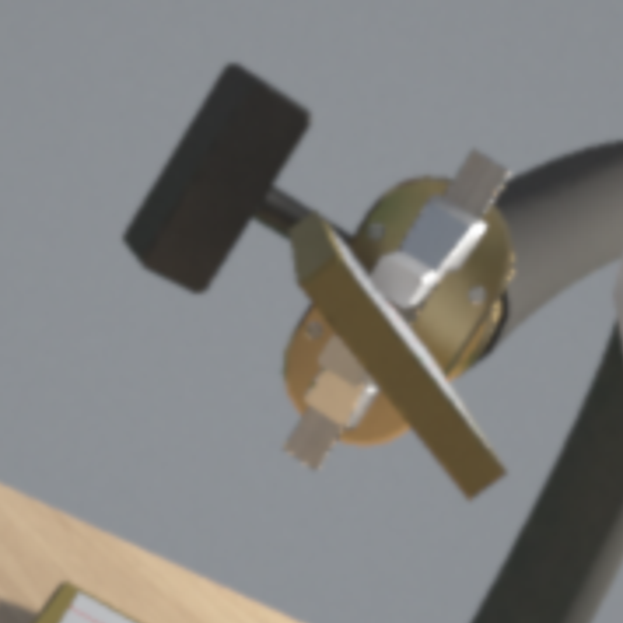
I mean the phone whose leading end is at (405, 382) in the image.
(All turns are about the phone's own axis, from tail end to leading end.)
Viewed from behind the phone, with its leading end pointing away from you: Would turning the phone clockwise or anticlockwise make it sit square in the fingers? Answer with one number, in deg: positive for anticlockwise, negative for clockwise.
-20
